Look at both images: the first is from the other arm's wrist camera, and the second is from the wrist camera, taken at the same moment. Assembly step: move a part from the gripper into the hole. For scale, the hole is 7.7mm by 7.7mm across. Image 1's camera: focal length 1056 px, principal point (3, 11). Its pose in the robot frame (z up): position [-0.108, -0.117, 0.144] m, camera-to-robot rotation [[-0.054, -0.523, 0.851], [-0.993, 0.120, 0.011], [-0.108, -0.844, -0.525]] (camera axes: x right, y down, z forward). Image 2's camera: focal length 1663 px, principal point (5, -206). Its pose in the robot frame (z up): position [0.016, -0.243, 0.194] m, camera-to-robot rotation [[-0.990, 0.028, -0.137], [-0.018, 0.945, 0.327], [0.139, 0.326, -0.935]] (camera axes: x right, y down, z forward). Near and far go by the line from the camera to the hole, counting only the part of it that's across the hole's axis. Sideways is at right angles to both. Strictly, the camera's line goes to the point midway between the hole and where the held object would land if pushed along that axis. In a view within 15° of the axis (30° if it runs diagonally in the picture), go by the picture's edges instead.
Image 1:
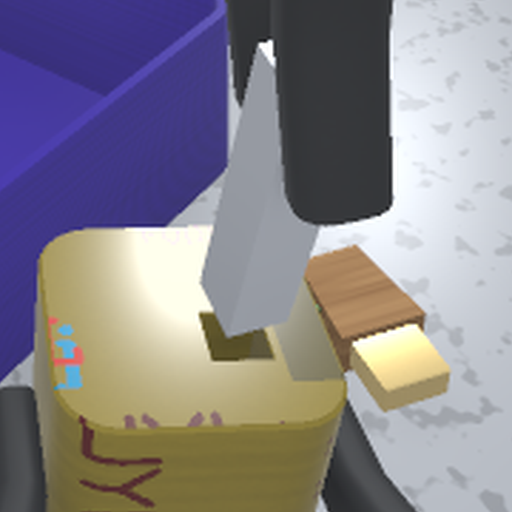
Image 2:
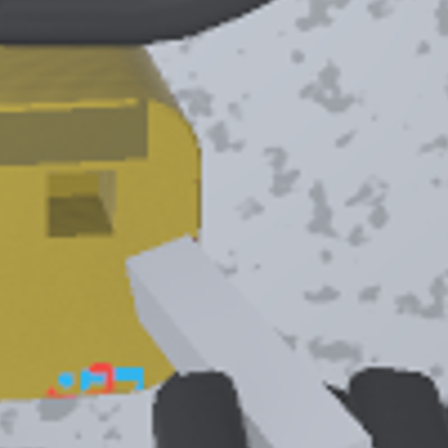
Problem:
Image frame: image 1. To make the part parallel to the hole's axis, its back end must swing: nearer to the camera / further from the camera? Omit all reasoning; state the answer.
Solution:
further
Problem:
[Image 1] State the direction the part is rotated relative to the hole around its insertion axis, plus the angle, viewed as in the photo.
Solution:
counterclockwise, 14°
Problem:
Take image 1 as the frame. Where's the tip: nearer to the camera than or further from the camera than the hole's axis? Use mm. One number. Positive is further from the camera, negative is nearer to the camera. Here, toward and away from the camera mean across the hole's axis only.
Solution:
-7
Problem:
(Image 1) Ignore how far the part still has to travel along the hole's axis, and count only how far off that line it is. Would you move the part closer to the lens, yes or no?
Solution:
No
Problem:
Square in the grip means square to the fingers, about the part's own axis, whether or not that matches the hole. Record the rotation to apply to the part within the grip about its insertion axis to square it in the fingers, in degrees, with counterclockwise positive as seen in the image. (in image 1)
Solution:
-14°
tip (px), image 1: (242, 301)
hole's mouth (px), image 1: (235, 335)
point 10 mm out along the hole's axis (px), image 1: (246, 277)
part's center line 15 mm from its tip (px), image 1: (266, 219)
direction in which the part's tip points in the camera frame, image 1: [-0.02, 0.76, 0.65]
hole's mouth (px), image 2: (82, 205)
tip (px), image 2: (163, 277)
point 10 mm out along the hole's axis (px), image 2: (97, 246)
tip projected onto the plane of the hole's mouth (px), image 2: (139, 222)
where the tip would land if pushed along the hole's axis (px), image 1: (228, 378)
